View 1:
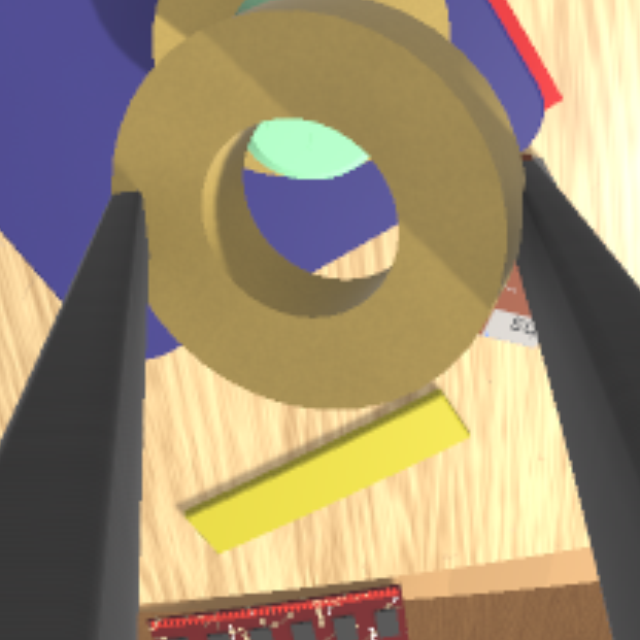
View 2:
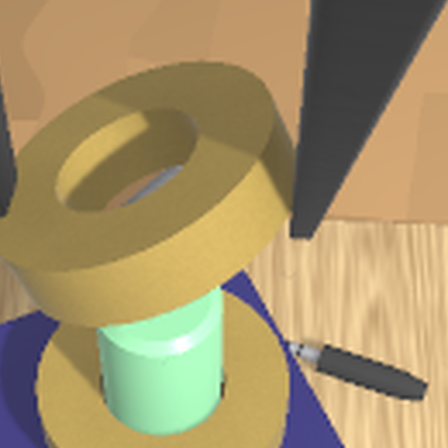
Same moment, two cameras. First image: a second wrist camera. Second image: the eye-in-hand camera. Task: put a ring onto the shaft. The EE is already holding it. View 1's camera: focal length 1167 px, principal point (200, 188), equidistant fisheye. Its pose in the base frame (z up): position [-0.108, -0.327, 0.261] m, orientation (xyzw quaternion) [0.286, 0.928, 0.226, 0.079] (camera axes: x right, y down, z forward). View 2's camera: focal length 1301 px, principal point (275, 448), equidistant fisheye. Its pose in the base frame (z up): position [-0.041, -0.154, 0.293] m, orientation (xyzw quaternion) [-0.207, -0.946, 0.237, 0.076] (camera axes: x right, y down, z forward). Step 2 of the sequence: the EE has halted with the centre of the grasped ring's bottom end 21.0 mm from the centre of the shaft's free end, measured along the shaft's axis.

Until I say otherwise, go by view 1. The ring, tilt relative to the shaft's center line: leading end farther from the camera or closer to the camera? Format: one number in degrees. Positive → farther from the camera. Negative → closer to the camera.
13
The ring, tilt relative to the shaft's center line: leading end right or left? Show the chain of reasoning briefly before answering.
Leading end at (332, 188)
10 mm back along its center line: (301, 216)
If it were straight, that would be at (340, 231)
The difference has a component of 35.4 px left
At about 9.28 px/mm, that's 35.4 / 9.28 = 3.8 mm
Its rear end leans asin(3.8 / 10) = 22° that way, so its leading end points right
So: Right
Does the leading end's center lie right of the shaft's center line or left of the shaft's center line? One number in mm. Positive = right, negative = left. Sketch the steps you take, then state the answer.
Leading end at (332, 188), shaft at (314, 114)
Gap along the axis ≈ 21.0 mm
Pushed straight on, it lands at (319, 114)
Its miss has a component of 4.5 px right
Scale that way ≈ 7.61 px/mm
Offset = 4.5 / 7.61 = 0.6 mm
So: 0.6
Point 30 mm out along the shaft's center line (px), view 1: (333, 227)
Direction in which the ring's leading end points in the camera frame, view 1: [0.43, -0.30, 0.85]
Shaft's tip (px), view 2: (158, 296)
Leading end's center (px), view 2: (157, 215)
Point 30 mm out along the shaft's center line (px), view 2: (151, 175)
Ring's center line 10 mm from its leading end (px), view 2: (129, 165)
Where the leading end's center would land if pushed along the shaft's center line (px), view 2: (161, 296)
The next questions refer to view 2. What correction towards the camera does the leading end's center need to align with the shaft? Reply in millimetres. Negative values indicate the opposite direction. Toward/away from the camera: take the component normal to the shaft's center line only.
-0.1
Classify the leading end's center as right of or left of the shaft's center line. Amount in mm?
0.6 mm right
